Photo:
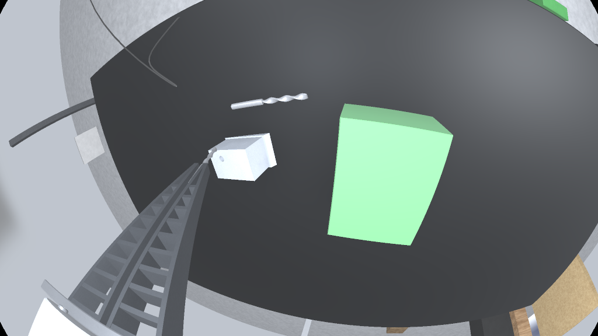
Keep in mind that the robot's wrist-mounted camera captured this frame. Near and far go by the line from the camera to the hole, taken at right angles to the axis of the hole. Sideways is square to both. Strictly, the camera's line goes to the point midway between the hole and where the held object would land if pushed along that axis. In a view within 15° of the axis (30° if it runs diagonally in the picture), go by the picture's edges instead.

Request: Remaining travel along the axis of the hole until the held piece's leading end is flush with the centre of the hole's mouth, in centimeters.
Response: 0.32 cm

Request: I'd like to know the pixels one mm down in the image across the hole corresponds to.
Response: 1.1

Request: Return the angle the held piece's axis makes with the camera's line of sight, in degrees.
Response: 34.1°

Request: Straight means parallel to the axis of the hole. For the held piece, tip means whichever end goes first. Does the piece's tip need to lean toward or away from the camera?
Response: It needs to lean toward the camera.

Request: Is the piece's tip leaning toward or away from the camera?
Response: It's leaning away from the camera.

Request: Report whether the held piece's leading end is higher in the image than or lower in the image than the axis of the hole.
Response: higher

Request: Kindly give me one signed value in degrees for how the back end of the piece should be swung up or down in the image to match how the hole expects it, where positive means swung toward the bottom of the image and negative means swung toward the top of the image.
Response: -12.3°

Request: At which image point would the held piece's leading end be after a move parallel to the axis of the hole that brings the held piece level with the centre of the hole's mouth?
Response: [217, 147]

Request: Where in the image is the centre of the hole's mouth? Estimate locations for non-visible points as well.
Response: [221, 158]

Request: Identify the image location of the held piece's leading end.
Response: [215, 148]

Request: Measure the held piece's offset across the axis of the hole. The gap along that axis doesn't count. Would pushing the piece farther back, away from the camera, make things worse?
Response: No

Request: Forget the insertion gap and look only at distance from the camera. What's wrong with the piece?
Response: Too close to the camera.
